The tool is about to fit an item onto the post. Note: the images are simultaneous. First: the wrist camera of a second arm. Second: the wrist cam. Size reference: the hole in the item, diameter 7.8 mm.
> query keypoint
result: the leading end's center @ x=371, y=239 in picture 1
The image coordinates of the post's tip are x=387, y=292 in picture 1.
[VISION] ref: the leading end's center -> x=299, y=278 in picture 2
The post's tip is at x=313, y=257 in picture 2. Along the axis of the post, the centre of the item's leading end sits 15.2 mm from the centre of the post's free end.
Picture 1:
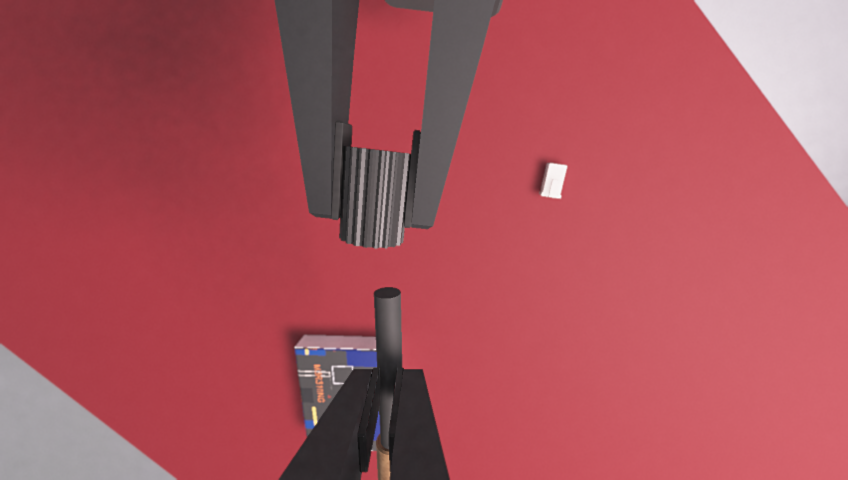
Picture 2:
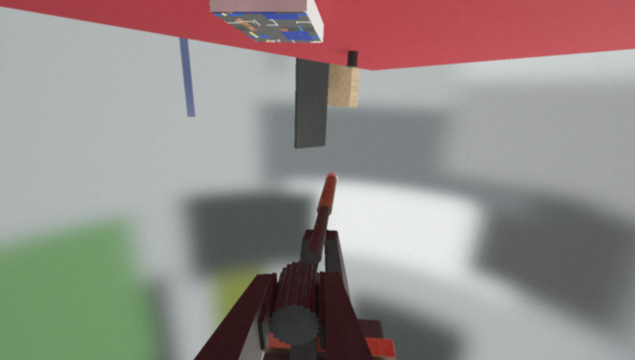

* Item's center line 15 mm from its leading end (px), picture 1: x=376, y=182
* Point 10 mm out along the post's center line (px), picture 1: x=386, y=258
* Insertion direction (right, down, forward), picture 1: [0.00, 0.96, 0.27]
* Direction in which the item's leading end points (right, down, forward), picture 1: [-0.11, 0.96, 0.25]
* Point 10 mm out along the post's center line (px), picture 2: x=310, y=271
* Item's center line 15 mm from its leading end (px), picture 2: x=296, y=306
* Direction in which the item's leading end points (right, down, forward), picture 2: [0.01, -0.27, 0.96]
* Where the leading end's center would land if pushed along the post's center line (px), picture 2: x=306, y=256
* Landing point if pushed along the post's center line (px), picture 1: x=374, y=292
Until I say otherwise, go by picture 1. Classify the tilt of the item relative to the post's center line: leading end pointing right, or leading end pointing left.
Left
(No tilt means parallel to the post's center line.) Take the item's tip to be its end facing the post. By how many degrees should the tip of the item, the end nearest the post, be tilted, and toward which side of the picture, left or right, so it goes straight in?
7° to the right
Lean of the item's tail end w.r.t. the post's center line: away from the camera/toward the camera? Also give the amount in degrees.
1° away
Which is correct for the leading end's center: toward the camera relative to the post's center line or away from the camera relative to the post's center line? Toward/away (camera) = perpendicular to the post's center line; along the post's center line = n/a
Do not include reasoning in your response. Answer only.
Away
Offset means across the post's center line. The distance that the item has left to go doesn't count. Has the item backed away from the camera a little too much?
Yes
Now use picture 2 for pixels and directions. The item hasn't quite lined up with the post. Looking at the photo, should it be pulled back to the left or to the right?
It should be pulled back to the right.
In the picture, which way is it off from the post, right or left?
left
